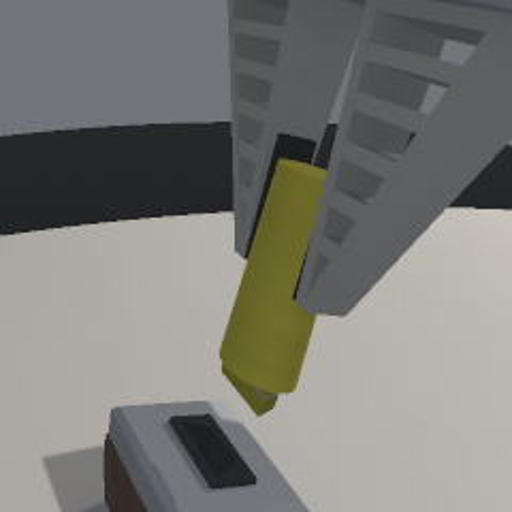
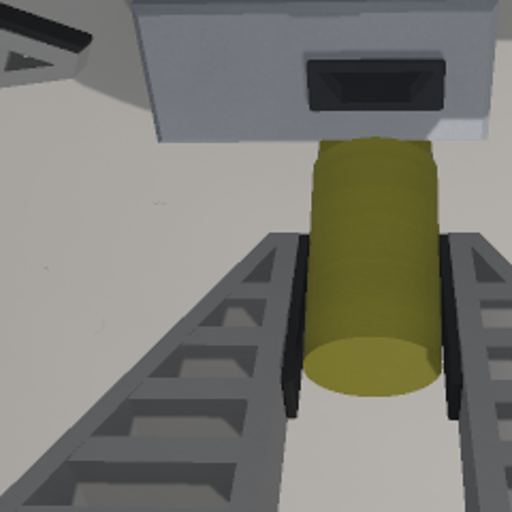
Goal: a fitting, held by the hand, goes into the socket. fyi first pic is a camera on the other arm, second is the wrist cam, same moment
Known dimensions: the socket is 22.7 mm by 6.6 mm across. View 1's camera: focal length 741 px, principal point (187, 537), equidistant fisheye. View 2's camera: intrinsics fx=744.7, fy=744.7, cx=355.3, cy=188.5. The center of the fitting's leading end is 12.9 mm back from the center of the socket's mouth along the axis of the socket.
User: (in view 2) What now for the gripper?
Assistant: Tilt the fitting's tail end 4.5 degrees to the near side, pivoting on its tip. Move the fitting 6.7 mm to the near side. Then guide it straight in.
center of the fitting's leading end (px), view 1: (249, 393)
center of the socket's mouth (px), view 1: (211, 445)
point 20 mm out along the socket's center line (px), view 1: (227, 365)
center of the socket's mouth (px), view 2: (375, 87)
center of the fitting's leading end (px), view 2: (375, 151)
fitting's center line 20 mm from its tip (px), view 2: (374, 222)
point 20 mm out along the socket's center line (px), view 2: (375, 139)
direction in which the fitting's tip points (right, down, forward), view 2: [0.03, -0.63, 0.78]
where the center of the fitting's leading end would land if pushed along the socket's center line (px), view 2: (375, 117)
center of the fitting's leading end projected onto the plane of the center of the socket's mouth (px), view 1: (238, 443)
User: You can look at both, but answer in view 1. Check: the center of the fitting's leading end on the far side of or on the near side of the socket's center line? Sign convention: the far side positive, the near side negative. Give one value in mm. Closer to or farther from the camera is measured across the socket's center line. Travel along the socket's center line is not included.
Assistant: 3.2
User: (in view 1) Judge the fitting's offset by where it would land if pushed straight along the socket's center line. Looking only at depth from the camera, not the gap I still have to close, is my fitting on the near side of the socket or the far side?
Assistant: It's on the far side.
